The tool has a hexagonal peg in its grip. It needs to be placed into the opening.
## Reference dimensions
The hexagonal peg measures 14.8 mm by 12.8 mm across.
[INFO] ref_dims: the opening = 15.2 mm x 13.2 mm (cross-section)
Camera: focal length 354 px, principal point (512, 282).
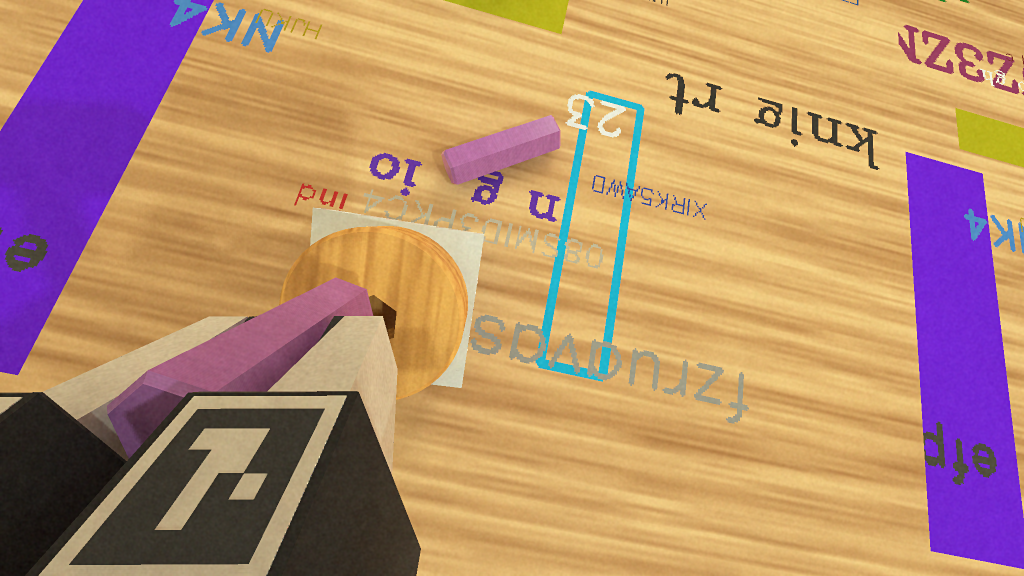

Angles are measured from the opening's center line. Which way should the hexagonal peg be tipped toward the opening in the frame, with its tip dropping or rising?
dropping
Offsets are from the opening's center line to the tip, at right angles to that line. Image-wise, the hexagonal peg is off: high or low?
High
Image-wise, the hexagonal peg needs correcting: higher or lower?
Lower
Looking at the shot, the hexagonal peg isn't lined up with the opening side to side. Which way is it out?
Left
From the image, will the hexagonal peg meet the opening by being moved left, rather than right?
No
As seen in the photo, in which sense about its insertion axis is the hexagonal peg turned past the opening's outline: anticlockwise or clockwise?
anticlockwise
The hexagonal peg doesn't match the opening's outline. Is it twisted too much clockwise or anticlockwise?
anticlockwise
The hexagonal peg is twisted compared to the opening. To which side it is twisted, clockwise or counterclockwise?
Counterclockwise
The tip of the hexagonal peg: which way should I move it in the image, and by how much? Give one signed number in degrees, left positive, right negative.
4°
